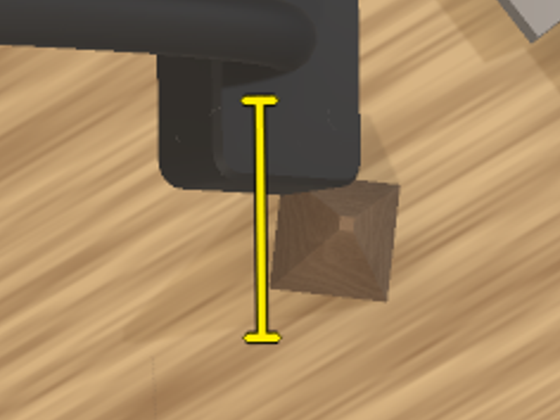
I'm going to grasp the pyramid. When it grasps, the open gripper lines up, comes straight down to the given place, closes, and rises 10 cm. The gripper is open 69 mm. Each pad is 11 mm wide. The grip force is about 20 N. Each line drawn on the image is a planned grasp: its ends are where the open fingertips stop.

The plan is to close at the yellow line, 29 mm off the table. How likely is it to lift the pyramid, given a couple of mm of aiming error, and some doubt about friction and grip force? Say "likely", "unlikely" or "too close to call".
unlikely
